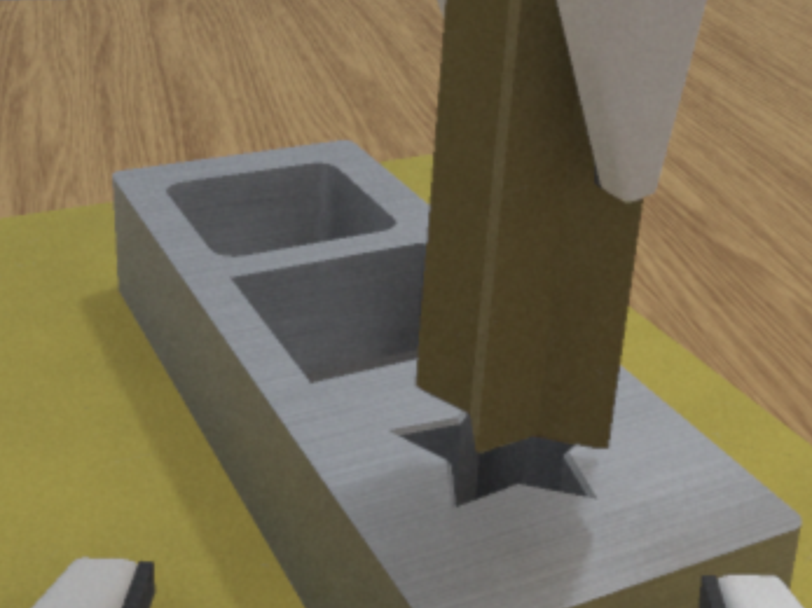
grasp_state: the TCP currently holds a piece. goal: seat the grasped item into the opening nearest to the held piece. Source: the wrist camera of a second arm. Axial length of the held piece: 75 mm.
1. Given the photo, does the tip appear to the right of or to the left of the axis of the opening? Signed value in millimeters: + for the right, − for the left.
2.3

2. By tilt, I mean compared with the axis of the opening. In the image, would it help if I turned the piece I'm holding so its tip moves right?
Yes

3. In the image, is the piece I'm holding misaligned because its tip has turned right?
No

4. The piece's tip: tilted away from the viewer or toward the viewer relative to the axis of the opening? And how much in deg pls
2° toward

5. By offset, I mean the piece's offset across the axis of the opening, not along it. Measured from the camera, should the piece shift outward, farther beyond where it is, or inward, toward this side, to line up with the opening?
Outward

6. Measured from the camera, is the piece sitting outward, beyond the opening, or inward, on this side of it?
Inward

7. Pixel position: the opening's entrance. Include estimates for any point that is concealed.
x=504, y=444

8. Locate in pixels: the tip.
x=521, y=408

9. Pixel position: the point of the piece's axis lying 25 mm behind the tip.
x=538, y=259

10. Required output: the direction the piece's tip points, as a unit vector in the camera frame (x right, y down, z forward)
[-0.08, 0.94, 0.33]

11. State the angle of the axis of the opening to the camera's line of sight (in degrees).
56

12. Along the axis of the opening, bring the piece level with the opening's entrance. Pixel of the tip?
x=516, y=467

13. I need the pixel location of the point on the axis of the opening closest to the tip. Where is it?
x=508, y=386
